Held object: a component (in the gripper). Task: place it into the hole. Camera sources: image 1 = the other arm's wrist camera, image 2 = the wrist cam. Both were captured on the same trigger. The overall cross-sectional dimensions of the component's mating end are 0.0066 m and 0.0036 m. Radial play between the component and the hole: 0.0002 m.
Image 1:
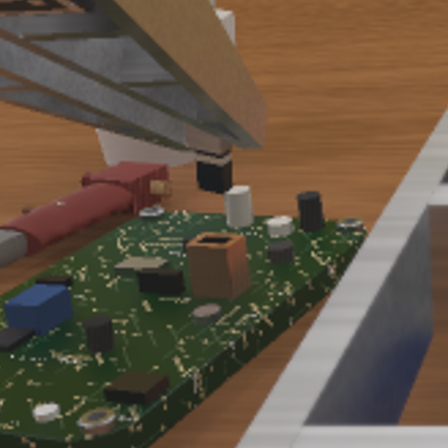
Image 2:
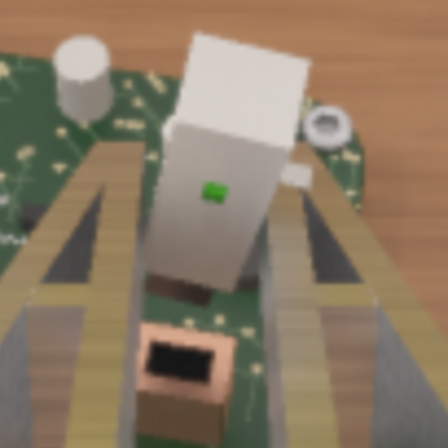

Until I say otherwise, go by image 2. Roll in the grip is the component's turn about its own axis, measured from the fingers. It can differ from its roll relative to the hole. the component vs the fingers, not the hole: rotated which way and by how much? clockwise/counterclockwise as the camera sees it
clockwise, 11°
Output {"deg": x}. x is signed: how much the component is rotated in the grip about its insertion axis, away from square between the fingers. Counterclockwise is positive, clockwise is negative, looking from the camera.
{"deg": -11}
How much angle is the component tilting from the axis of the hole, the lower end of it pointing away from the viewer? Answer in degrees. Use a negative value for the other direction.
7
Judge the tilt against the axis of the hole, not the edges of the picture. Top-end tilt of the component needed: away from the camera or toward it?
The top end needs tilting 7° away from the camera.
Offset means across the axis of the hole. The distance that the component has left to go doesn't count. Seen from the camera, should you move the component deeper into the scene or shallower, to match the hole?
Shallower
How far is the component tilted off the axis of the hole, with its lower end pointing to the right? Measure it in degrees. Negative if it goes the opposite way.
-7
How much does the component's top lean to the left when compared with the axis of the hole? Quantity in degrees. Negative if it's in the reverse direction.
-7
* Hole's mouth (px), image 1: (215, 239)
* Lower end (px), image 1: (215, 188)
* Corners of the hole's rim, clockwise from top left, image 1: (196, 242), (206, 235), (234, 237), (224, 244)
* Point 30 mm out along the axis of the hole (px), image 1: (196, 107)
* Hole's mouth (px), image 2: (179, 362)
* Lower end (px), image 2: (179, 285)
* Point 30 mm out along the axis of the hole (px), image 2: (174, 214)
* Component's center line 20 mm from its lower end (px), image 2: (206, 201)
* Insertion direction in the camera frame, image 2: [0.00, 0.54, 0.84]
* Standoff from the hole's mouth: 10 mm
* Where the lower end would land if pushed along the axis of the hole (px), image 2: (180, 331)
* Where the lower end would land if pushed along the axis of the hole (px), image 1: (222, 233)
